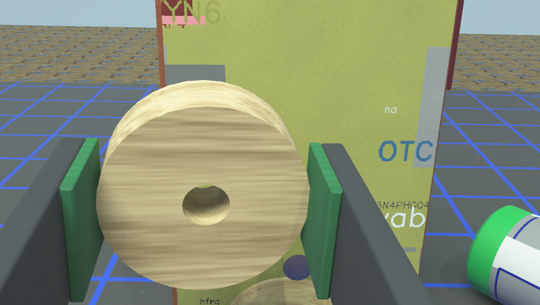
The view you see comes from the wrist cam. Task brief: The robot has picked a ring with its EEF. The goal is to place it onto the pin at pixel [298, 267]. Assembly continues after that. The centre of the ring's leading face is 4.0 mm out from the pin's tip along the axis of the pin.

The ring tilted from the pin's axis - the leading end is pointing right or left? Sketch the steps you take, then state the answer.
Leading end at [202, 169]
10 mm back along its center line: [204, 191]
If it were straight, that would be at [199, 188]
The difference has a component of 4.9 px right
At about 4.78 px/mm, that's 4.9 / 4.78 = 1.0 mm
Its back end leans asin(1.0 / 10) = 6° that way, so its leading end points left
Final answer: left
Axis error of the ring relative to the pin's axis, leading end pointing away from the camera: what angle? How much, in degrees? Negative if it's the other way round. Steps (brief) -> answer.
If it were straight, the ring would be seen about 24° from end-on
It's seen about 27° from end-on
Its back end leans 27 - 24 = 3° away from the camera, so its leading end points towards the camera
Final answer: -3
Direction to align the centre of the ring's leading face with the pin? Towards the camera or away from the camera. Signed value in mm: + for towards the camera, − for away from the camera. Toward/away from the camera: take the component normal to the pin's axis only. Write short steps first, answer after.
Leading end at [202, 169], pin at [298, 267]
Gap along the axis ≈ 4.0 mm
Pushed straight on, it lands at [203, 162]
Its miss has a component of 109.4 px towards the camera
Scale that way ≈ 3.6 px/mm
Offset = 109.4 / 3.6 = 30.4 mm
Final answer: -30.4
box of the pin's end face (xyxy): [283, 254, 313, 280]
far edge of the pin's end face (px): [298, 280]
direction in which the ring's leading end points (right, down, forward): [-0.15, -0.43, 0.89]
